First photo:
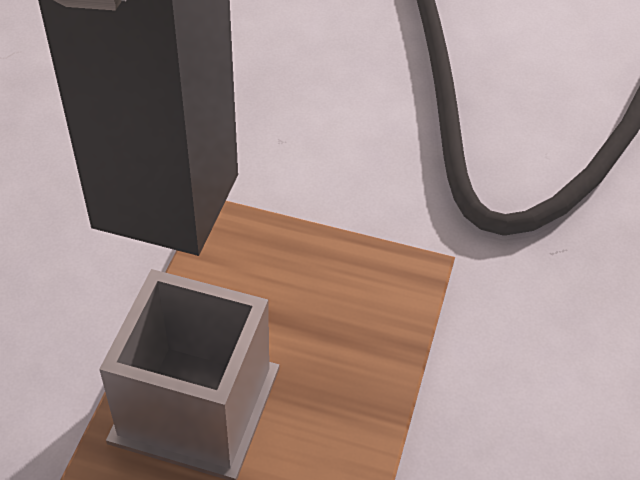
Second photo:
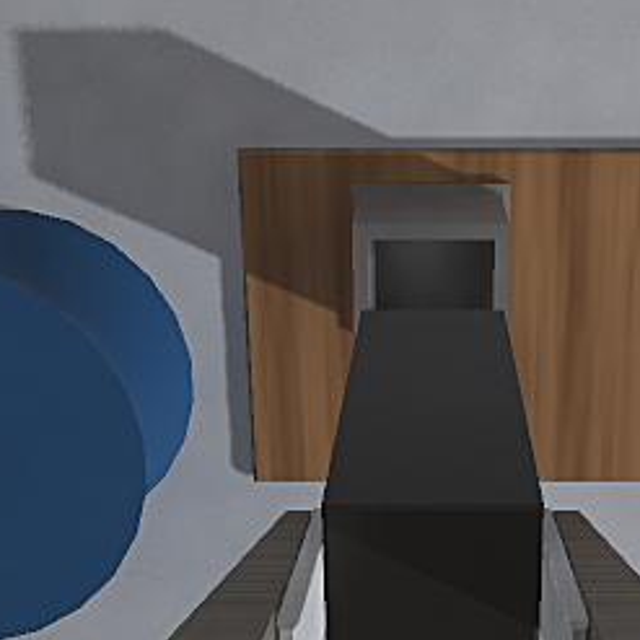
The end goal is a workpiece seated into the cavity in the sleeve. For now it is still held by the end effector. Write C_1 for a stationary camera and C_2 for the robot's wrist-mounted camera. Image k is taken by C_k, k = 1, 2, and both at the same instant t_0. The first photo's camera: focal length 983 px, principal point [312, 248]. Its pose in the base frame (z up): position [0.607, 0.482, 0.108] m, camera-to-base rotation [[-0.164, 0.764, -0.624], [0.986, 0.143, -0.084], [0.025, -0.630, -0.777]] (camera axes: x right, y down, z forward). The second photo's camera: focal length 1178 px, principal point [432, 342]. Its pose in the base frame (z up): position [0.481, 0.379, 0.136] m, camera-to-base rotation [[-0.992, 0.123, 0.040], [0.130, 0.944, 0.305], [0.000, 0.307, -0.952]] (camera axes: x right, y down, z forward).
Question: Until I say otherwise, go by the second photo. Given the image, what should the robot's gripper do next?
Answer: It's lined up and straight, so slide it straight in.
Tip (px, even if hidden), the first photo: [166, 202]
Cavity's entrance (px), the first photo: [186, 333]
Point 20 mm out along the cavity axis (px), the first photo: [178, 279]
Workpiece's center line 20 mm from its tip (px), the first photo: [156, 125]
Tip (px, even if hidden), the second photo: [432, 375]
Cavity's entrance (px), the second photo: [431, 300]
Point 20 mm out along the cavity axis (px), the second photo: [431, 333]
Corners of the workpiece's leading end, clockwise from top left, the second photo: [364, 311], [500, 311], [498, 437], [367, 437]
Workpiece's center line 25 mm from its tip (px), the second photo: [432, 439]
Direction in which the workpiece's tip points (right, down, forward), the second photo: [0.00, -0.31, 0.95]
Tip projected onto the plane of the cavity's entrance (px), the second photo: [432, 297]
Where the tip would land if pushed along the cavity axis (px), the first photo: [184, 331]

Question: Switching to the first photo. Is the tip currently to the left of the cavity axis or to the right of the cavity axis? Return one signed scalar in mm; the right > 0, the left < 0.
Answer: -0.4

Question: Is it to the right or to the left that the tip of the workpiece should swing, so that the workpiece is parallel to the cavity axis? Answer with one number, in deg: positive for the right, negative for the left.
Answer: 0

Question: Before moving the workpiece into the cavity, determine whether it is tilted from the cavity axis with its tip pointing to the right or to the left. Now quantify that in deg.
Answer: 0 degrees
